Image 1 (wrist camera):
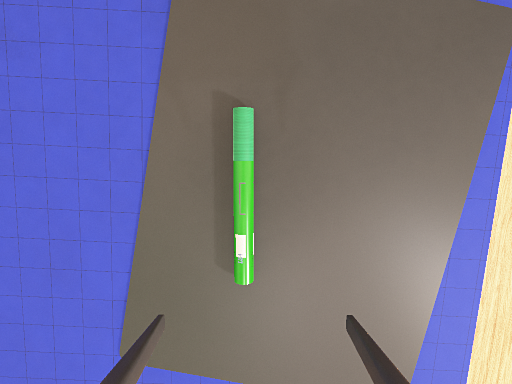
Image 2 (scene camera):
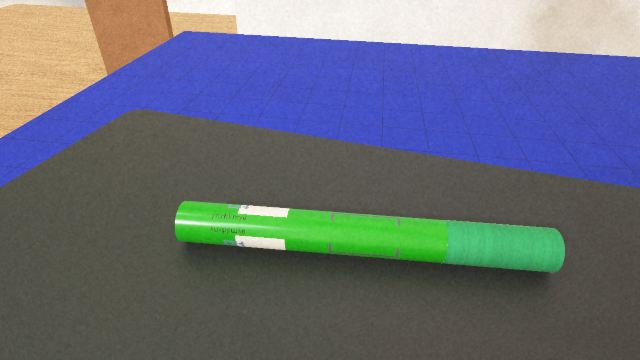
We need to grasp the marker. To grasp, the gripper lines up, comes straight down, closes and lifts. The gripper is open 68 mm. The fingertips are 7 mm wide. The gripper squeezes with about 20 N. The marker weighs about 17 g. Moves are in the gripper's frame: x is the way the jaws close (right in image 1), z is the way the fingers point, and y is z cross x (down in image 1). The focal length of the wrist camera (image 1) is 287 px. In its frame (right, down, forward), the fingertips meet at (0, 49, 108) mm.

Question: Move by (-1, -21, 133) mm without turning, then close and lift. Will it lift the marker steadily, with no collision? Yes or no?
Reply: Yes

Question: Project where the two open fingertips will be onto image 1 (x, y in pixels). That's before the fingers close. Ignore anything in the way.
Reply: (213, 203) and (295, 203)

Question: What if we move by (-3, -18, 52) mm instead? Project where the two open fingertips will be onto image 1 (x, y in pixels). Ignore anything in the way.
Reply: (188, 236) and (312, 236)
